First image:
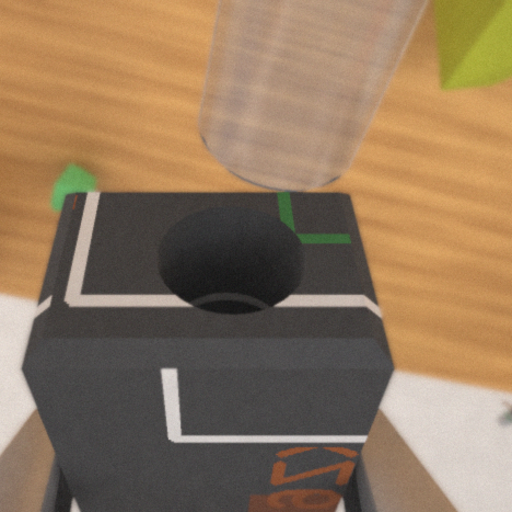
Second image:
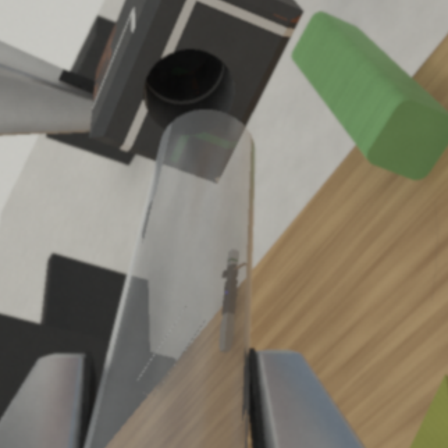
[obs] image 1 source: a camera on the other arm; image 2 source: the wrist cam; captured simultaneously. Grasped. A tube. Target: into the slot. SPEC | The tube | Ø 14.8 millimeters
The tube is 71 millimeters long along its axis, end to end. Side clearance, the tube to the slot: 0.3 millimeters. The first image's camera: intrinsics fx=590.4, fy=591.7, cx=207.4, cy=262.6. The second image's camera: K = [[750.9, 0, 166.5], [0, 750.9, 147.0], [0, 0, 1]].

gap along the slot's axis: 0.011 m
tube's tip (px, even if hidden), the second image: (207, 149)
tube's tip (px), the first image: (274, 139)
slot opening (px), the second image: (189, 93)
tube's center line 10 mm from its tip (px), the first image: (305, 43)
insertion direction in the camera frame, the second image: [-0.05, -0.42, 0.91]
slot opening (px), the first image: (231, 255)
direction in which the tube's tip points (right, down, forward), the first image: [-0.15, 0.59, 0.79]
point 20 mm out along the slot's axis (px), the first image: (238, 76)
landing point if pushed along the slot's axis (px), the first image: (266, 229)
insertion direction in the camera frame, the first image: [0.00, 0.69, 0.73]

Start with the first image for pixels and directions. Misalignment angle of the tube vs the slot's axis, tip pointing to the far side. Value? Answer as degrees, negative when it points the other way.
+6

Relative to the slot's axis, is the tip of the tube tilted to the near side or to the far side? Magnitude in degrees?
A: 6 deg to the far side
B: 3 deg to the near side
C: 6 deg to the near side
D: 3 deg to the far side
A
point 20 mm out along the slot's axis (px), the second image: (199, 142)

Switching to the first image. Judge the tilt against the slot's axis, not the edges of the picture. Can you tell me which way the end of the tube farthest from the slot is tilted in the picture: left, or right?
Right

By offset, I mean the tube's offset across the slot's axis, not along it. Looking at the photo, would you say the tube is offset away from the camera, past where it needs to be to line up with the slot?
Yes

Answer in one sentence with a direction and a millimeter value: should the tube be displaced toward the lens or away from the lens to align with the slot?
It should be displaced 4 mm toward the lens.
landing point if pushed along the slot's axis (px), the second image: (201, 120)

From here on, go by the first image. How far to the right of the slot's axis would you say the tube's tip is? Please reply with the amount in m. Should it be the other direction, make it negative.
+0.003

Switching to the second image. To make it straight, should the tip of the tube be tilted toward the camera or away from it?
The tip should be tilted 3° away from the camera.
